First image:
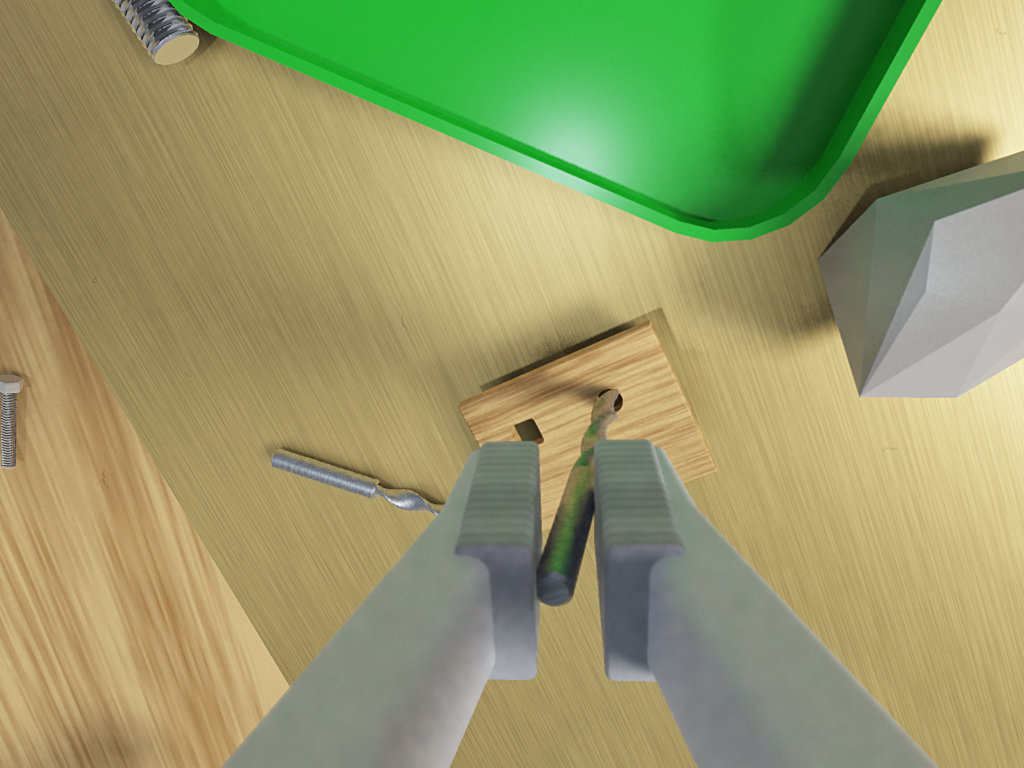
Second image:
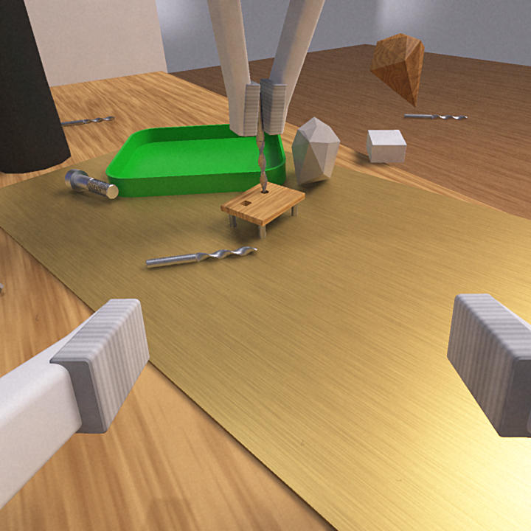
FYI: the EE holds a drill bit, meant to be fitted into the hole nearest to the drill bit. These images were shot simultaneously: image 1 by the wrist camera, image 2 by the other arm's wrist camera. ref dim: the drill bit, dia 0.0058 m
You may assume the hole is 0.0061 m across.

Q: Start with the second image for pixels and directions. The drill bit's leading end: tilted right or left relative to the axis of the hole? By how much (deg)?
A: 2 deg right

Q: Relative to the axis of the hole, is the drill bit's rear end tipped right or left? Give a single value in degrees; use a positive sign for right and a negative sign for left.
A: -2

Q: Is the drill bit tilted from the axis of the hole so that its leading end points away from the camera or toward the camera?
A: away
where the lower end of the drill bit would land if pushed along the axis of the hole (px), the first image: [609, 397]
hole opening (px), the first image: [609, 401]
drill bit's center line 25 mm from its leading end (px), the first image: [595, 445]
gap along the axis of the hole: 0.3 mm
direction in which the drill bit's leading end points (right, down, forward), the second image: [0.07, 0.78, 0.63]
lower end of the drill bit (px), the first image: [609, 398]
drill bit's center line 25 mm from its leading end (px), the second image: [261, 159]
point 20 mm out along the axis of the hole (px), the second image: [263, 166]
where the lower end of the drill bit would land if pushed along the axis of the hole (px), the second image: [264, 191]
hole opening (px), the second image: [264, 191]
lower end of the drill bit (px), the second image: [264, 191]
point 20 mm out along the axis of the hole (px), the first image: [603, 436]

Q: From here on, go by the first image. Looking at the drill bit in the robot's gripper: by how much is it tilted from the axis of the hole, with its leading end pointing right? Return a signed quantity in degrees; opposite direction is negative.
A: 2

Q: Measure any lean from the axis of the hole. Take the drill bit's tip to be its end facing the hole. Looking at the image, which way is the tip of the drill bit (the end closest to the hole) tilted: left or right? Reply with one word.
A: right
